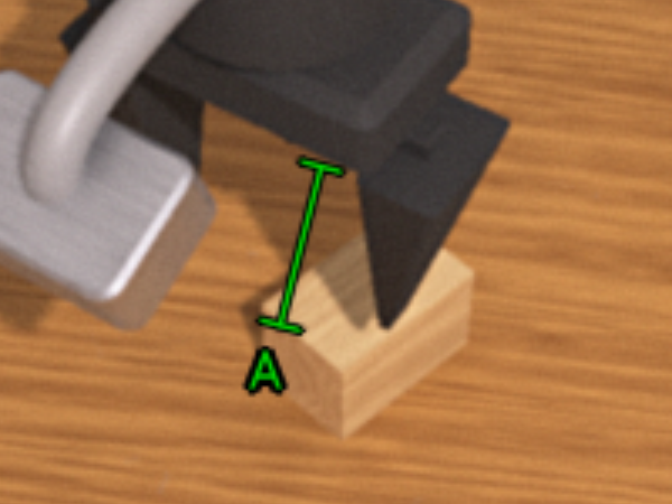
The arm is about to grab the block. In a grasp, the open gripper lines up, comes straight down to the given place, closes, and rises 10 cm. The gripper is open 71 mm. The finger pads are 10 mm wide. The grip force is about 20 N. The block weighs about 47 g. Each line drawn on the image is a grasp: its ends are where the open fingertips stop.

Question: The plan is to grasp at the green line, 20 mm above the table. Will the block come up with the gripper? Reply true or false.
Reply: false
